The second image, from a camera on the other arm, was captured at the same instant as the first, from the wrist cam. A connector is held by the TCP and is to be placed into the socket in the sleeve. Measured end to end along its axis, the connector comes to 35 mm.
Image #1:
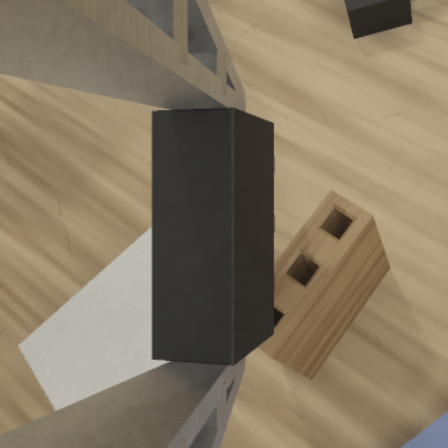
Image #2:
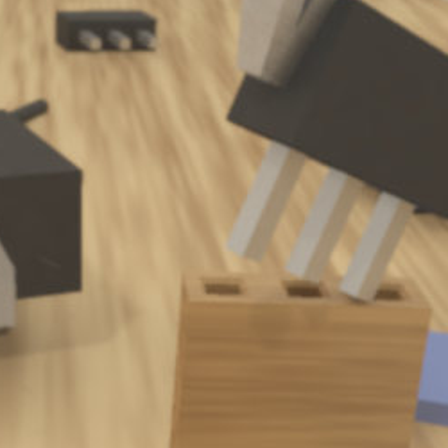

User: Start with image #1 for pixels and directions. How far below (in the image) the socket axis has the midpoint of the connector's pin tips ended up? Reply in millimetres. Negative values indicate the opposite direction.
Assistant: -8

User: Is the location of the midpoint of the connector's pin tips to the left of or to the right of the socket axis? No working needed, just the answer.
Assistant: Left

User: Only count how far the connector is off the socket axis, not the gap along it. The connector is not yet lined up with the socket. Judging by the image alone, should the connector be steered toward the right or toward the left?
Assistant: Toward the right

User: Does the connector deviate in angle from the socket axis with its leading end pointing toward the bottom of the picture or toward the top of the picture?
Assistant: Up

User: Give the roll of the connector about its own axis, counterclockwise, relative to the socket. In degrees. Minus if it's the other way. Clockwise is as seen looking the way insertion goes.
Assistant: 31.6

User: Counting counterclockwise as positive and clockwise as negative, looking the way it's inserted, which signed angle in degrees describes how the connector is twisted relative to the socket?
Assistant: 31.6°

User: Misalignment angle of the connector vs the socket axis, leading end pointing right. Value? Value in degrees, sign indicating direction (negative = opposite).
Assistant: 2.2
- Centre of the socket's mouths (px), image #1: (301, 268)
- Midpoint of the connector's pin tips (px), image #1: (266, 223)
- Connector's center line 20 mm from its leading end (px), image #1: (229, 229)
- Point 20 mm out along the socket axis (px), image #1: (274, 234)
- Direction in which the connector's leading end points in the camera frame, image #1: [0.23, 0.00, 0.97]
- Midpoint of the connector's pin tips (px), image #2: (301, 276)
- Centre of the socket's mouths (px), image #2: (305, 288)
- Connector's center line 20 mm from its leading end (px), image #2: (362, 141)
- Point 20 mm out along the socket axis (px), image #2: (320, 157)
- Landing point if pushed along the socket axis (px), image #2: (296, 315)
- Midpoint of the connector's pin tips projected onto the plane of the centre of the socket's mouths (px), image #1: (274, 233)

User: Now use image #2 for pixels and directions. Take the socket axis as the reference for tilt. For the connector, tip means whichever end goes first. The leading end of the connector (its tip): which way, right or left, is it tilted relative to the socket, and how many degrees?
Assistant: Left, 17.4°
